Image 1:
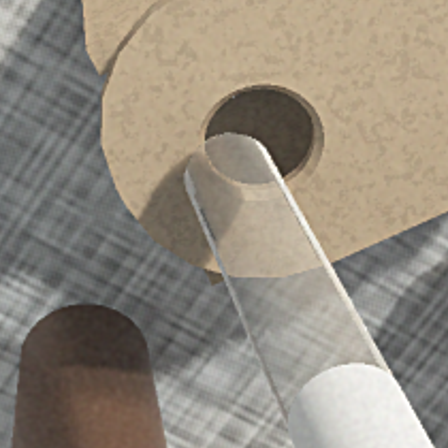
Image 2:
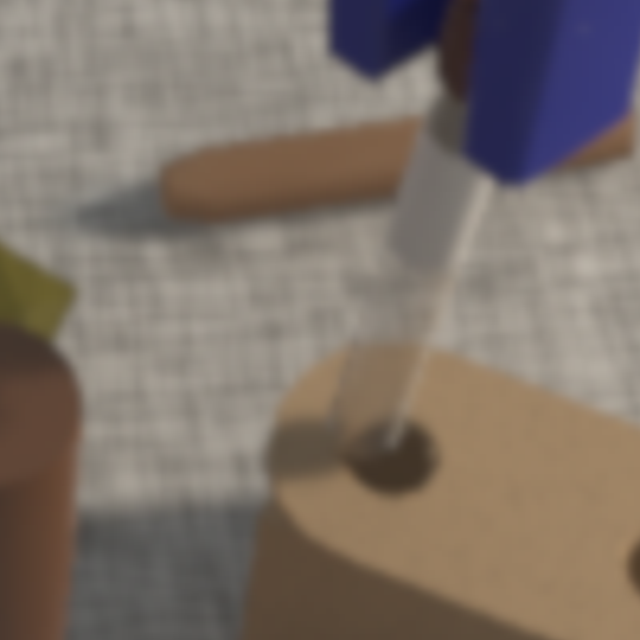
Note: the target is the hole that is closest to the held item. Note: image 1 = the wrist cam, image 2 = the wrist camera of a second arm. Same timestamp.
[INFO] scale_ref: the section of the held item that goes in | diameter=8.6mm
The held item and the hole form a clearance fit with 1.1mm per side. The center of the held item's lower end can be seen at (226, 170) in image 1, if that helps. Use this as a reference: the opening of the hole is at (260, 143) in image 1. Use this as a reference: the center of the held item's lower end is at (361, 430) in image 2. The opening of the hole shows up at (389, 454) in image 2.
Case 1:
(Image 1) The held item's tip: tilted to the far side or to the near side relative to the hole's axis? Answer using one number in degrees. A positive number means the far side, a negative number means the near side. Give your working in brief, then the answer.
Tip at (226, 170)
30 mm back along its center line: (308, 337)
If it were straight, that would be at (269, 338)
The difference has a component of 10.0 px to the far side
At about 10.88 px/mm, that's 10.0 / 10.88 = 0.9 mm
Its tail end leans asin(0.9 / 30) = 2° that way, so its tip points to the near side
So: -2
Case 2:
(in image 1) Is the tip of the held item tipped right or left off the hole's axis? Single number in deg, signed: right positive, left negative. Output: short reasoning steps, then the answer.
Tip at (226, 170)
30 mm back along its center line: (308, 337)
If it were straight, that would be at (269, 338)
The difference has a component of 37.0 px right
At about 12.89 px/mm, that's 37.0 / 12.89 = 2.9 mm
Its tail end leans asin(2.9 / 30) = 6° that way, so its tip points left
So: -6
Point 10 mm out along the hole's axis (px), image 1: (275, 189)
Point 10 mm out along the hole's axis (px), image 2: (399, 406)
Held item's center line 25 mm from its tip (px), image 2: (400, 317)
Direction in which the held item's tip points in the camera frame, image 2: [-0.15, 0.56, 0.81]
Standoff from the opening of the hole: 2.4 mm
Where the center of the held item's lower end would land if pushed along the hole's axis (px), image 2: (359, 441)
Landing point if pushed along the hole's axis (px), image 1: (223, 159)
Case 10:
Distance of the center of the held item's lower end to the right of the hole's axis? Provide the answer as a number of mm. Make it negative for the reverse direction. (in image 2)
-3.8
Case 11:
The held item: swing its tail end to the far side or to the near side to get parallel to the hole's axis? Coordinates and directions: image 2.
Far side
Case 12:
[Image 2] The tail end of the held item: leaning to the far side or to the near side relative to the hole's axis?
Near side
